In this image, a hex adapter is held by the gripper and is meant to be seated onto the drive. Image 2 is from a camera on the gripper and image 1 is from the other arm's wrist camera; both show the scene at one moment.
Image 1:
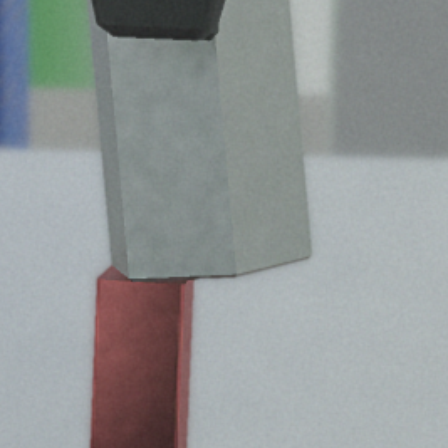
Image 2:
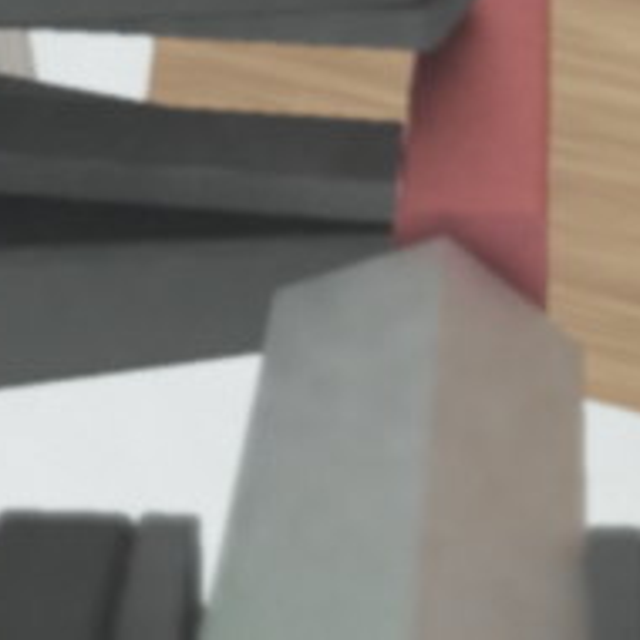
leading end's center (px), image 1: (210, 264)
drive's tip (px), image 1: (146, 274)
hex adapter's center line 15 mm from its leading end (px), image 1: (190, 49)
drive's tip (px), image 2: (471, 279)
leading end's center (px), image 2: (414, 395)
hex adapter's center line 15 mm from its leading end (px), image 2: (395, 582)
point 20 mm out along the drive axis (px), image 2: (454, 585)
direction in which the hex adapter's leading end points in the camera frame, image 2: [0.04, -0.23, 0.97]
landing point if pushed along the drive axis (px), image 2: (416, 376)
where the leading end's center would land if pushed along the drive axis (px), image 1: (209, 284)

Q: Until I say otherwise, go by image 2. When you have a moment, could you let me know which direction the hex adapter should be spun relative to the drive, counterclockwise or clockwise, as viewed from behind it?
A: Clockwise

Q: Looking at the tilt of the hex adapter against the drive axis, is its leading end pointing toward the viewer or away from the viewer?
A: away

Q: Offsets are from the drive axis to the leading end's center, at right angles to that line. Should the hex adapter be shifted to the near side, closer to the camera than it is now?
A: Yes

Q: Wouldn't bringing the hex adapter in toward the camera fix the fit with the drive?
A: Yes
